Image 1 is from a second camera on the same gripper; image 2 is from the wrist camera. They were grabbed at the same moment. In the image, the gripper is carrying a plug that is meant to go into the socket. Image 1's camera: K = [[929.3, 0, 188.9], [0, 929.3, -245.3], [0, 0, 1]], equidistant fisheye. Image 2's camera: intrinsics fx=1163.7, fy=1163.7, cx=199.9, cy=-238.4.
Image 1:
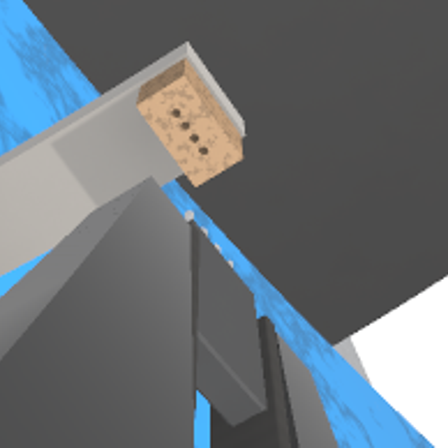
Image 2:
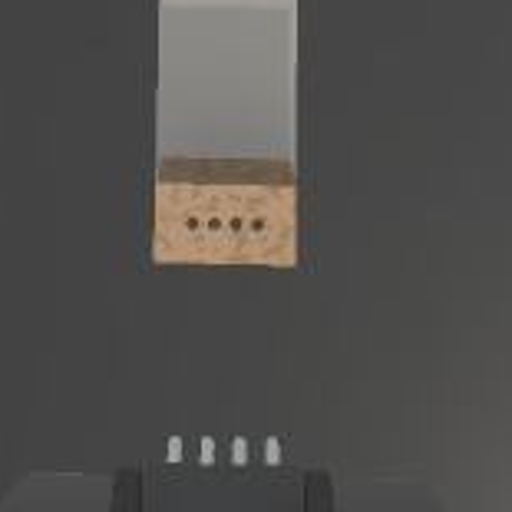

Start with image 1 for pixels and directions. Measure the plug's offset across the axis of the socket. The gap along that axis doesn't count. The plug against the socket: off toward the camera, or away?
toward the camera
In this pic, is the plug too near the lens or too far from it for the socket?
Too near
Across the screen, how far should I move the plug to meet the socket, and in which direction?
2.8 mm to the left
